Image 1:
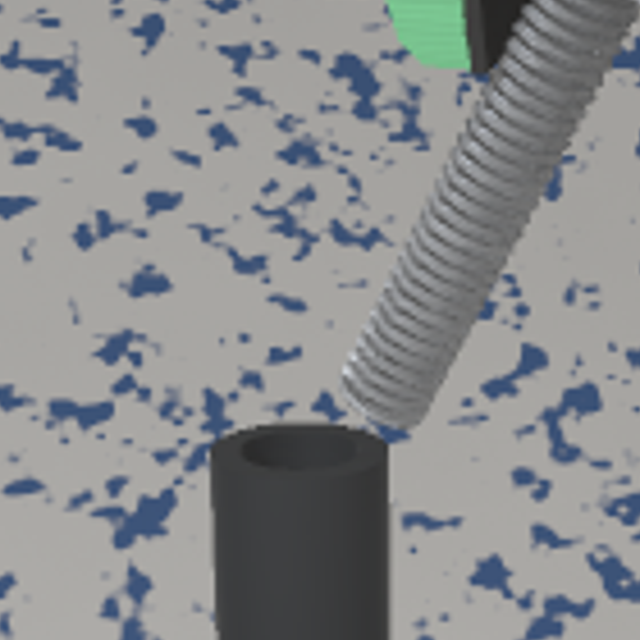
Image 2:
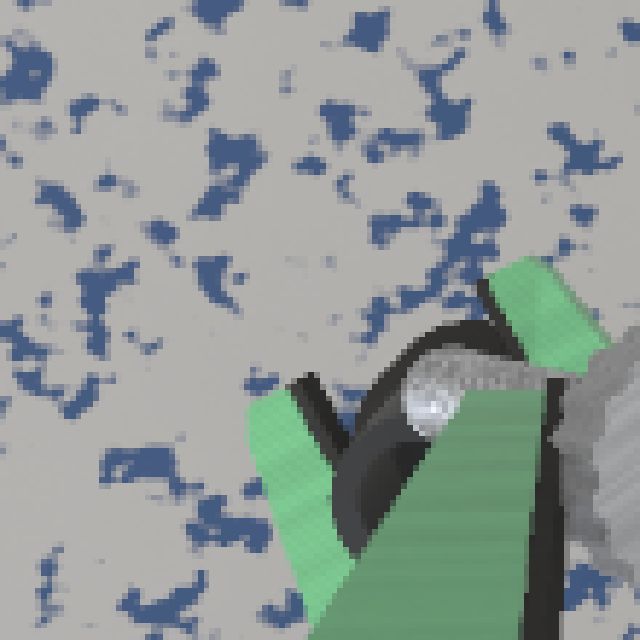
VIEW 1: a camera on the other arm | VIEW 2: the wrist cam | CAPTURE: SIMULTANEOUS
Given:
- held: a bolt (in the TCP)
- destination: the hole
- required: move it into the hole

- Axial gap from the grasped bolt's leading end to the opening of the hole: 1.4 mm
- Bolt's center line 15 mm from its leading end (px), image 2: (549, 421)
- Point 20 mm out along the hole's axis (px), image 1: (292, 104)
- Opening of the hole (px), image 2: (417, 499)
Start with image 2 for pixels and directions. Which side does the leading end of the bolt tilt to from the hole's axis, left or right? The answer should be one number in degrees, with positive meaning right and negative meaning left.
-27.4
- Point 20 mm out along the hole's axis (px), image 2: (381, 558)
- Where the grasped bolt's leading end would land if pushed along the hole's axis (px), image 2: (448, 391)
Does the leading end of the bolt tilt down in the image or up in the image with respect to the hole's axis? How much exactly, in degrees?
0.2° down
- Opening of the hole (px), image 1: (299, 449)
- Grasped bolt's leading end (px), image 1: (379, 401)
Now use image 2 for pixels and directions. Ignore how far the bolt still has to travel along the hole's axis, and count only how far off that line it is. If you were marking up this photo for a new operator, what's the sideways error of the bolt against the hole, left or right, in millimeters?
Right, 2.0 mm
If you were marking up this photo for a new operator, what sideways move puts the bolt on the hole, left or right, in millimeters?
Left, 2.0 mm
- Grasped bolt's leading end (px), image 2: (446, 394)
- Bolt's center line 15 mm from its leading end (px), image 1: (487, 193)
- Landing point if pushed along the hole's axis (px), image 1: (379, 423)
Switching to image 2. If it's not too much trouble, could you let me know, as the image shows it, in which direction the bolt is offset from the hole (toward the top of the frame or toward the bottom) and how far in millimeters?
Toward the top of the frame, 6.7 mm
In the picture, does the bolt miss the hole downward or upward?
It misses upward in the picture.
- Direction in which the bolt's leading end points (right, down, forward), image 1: [-0.43, 0.73, 0.54]
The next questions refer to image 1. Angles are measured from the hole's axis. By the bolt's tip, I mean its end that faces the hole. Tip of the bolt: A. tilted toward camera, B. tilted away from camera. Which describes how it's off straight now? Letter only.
B
